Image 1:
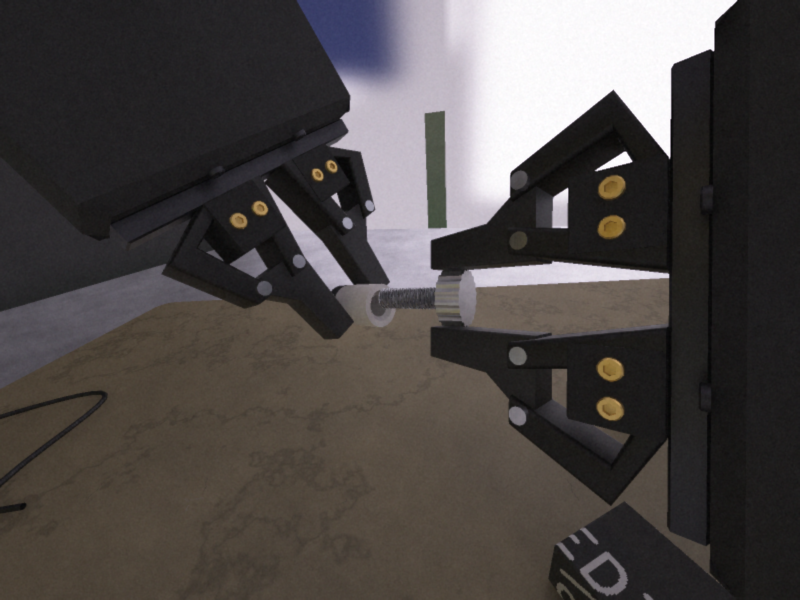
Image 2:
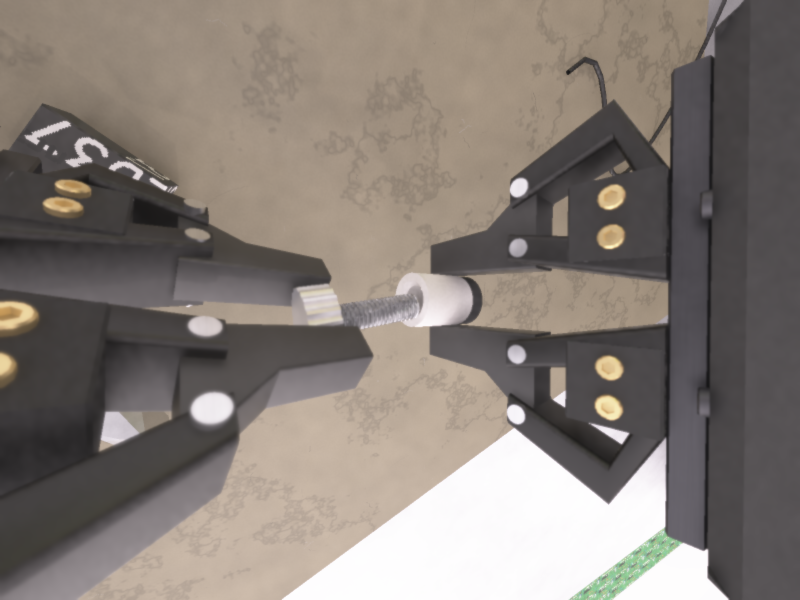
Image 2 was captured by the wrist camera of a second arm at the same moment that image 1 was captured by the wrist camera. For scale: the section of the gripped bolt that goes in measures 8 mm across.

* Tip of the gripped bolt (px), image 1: (383, 298)
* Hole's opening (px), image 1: (381, 305)
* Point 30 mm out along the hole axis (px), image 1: (448, 306)
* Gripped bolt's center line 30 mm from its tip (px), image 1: (459, 298)
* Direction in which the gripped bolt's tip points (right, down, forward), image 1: [-0.87, 0.00, 0.50]
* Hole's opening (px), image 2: (410, 299)
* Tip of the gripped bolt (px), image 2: (412, 305)
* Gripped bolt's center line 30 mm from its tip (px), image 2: (312, 323)
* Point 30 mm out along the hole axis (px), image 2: (316, 298)
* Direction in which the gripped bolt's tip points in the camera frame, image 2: [0.86, -0.14, 0.49]
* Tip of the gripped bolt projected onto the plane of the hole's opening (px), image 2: (414, 305)
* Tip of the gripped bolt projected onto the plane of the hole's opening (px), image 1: (382, 298)
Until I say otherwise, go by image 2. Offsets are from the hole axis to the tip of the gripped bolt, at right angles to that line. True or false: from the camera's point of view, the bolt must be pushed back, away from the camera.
True
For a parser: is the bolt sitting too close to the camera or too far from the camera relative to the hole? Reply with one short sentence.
It is too close to the camera.
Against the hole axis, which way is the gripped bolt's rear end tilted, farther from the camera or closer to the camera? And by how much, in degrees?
Farther, 7°
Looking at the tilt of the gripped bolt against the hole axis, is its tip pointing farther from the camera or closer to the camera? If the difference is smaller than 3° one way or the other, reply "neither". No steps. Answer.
Closer
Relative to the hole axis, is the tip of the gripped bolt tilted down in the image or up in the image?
Up
